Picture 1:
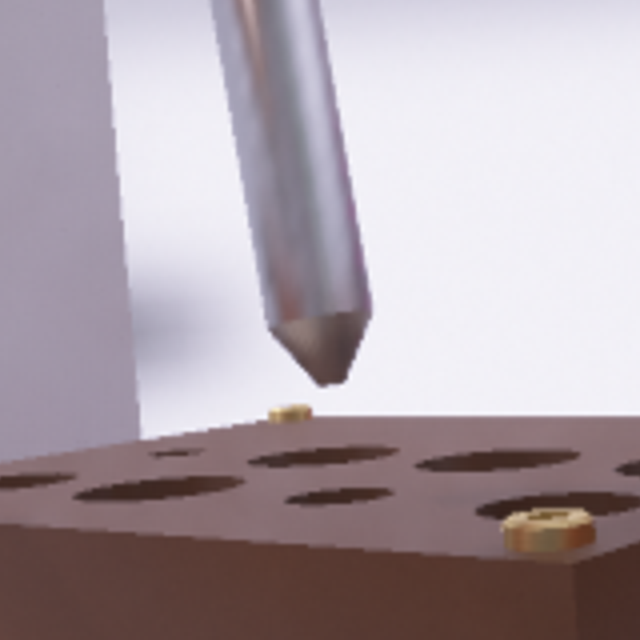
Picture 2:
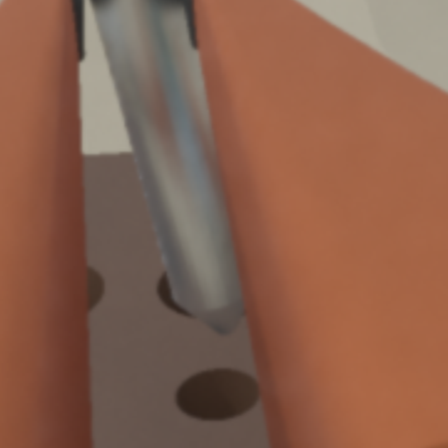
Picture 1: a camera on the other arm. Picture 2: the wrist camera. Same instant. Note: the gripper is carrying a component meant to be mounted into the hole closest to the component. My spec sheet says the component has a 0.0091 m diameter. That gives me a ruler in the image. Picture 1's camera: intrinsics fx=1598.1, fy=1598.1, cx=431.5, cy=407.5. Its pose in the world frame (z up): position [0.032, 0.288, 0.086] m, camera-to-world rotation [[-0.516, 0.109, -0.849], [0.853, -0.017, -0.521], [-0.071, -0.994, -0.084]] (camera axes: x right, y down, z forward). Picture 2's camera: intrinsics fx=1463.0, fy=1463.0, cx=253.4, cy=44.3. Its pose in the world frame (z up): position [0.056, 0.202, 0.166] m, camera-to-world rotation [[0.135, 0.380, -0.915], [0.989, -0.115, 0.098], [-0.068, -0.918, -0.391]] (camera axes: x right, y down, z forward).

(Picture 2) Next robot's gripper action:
Tilt the component's tail end 8.6° to the right and 2.0° nearer to the camera, pivoting on its lower end. Move the component 1.6 mm to the left and 1.9 mm further from the camera. Then slide it straight in.
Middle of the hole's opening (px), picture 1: (339, 496)
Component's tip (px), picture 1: (332, 385)
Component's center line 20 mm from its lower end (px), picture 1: (290, 149)
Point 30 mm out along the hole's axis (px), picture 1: (312, 140)
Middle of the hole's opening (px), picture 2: (217, 393)
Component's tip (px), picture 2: (226, 329)
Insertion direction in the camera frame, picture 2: [0.07, 0.92, 0.39]
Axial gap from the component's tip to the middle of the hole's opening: 9.6 mm
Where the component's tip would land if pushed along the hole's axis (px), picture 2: (233, 402)
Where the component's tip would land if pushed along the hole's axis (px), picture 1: (341, 500)
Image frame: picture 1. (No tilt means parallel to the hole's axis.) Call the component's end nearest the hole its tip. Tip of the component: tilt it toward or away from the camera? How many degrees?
Away, 7.0°
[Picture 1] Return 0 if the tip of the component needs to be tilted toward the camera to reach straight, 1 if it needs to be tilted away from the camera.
1
